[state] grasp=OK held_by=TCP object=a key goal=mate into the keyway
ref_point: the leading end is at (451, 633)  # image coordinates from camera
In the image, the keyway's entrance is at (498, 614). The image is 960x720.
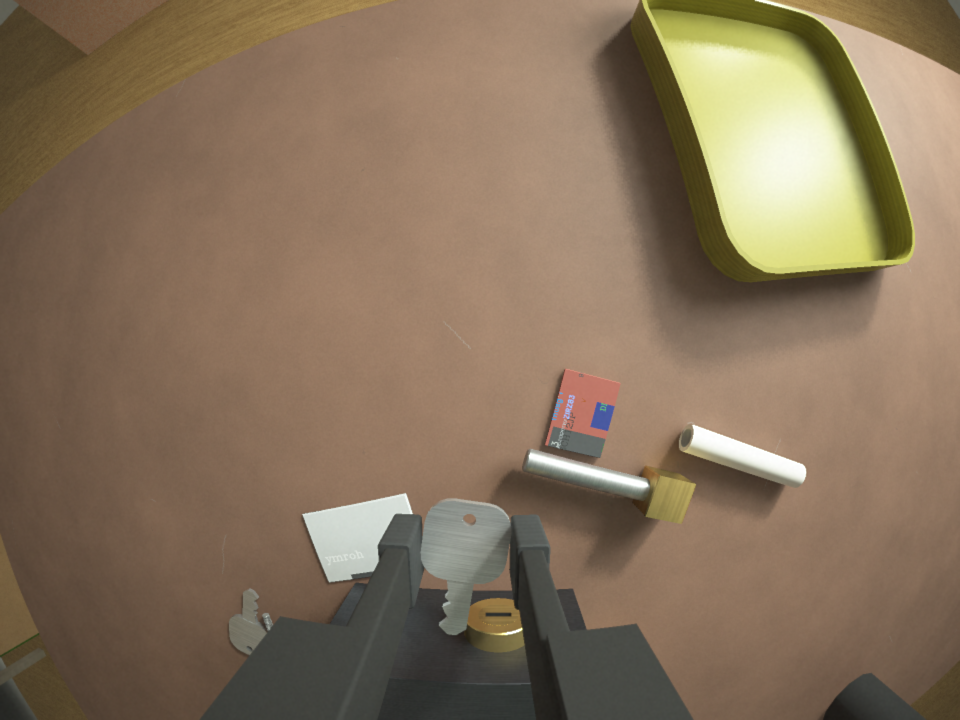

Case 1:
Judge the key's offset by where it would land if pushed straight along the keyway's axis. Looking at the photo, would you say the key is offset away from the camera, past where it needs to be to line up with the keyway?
No
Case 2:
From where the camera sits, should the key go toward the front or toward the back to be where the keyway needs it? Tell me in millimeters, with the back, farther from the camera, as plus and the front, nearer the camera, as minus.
+17 mm
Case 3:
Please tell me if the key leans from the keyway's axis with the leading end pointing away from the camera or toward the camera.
toward
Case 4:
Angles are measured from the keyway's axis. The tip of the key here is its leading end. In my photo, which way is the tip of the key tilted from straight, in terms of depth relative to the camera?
Toward the camera
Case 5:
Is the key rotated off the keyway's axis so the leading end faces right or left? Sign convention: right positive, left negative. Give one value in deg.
-8.4
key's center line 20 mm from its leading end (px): (459, 582)
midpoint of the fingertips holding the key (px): (466, 544)
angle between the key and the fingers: 94.1°
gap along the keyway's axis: 4 mm
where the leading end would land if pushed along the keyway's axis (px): (451, 641)
